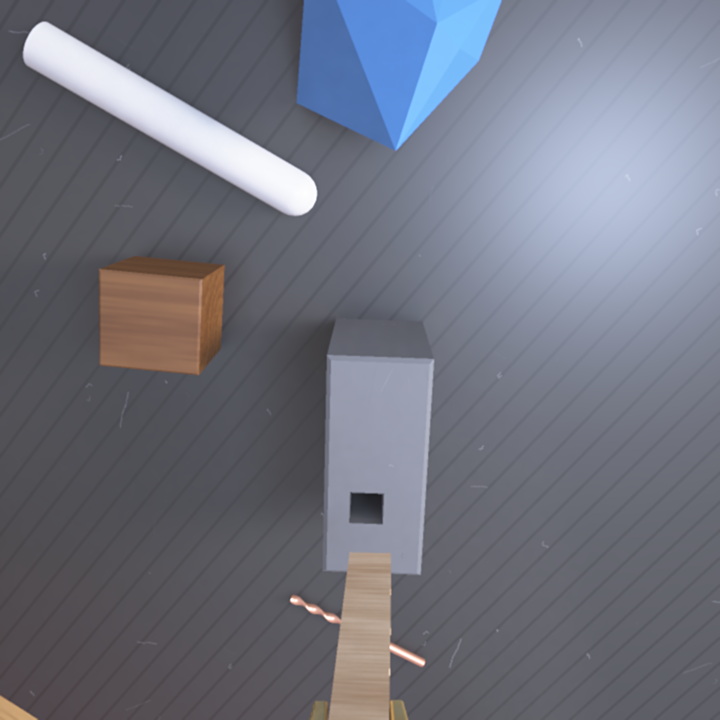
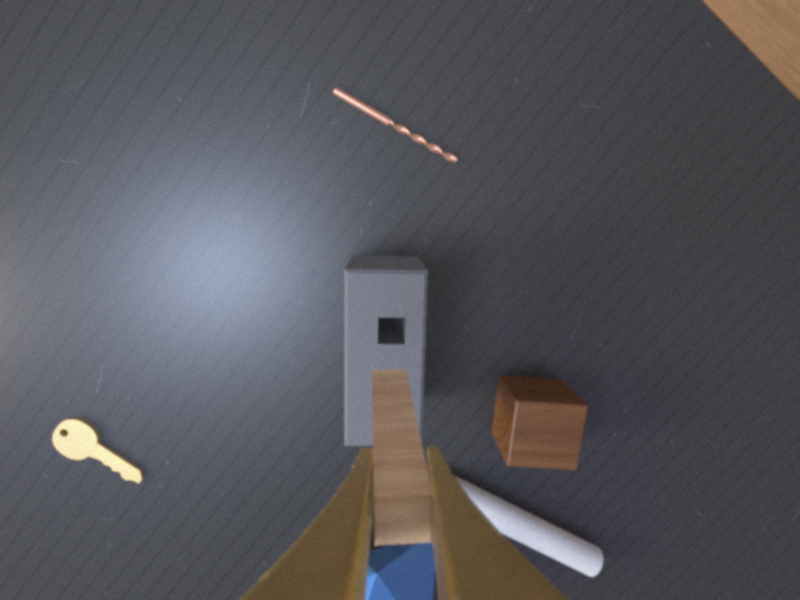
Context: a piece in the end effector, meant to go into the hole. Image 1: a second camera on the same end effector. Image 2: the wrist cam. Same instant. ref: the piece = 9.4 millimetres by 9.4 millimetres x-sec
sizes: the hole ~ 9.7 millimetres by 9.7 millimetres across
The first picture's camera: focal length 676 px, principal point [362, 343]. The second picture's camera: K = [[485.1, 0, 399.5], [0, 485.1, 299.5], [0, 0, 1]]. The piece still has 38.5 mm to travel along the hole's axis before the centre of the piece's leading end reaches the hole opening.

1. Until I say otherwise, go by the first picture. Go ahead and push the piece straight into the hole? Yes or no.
No. Move the piece 1 mm to the left and 5 mm away from the viewer. Then slide it straight in.
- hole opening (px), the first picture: [366, 508]
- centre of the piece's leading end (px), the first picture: [370, 570]
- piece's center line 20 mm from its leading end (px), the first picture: [366, 626]
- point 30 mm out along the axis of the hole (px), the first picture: [364, 569]
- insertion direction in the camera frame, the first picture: [0.02, -0.25, 0.97]
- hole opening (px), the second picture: [391, 331]
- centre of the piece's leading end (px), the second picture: [389, 385]
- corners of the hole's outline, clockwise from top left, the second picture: [377, 317], [405, 317], [405, 344], [377, 344]
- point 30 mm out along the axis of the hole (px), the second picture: [393, 357]
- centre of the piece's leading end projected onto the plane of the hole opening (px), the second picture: [387, 345]
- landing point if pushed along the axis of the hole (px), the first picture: [371, 491]
